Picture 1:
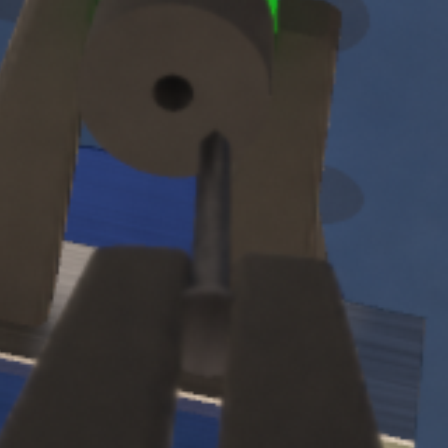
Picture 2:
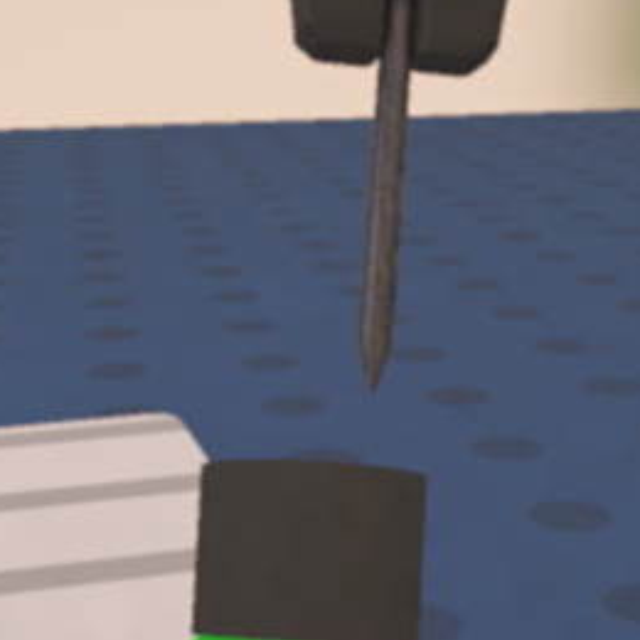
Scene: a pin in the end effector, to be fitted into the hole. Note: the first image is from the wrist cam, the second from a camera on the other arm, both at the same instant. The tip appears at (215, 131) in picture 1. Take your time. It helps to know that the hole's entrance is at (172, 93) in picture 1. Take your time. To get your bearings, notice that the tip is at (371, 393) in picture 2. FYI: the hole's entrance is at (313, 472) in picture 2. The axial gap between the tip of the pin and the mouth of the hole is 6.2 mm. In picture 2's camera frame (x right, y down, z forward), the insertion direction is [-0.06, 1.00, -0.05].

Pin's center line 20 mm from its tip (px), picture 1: (211, 237)
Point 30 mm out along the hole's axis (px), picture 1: (136, 295)
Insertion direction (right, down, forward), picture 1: [0.08, -0.44, 0.89]
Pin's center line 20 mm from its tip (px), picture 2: (388, 146)
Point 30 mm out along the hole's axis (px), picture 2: (335, 78)
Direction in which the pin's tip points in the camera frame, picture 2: [-0.08, 0.98, -0.19]
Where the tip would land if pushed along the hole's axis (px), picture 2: (367, 475)
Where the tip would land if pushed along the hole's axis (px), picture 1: (219, 96)
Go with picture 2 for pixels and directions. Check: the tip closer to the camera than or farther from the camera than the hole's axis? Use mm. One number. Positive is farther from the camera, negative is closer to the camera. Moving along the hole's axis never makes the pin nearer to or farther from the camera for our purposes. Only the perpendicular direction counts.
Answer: 0.6
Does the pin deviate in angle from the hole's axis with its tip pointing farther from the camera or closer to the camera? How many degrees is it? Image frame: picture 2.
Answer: 8 deg closer
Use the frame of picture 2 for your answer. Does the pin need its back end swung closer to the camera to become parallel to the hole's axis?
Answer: Yes
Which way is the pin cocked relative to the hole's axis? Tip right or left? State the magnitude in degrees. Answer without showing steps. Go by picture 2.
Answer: 1 deg left
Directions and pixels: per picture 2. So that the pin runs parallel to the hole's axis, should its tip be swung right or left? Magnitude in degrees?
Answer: 1 deg right
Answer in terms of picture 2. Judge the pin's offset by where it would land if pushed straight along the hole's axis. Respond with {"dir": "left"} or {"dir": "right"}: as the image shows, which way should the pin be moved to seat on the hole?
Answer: {"dir": "left"}
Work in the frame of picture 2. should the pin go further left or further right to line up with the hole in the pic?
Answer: further left
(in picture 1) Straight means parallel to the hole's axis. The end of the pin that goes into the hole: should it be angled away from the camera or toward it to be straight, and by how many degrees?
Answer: Toward the camera, 8°
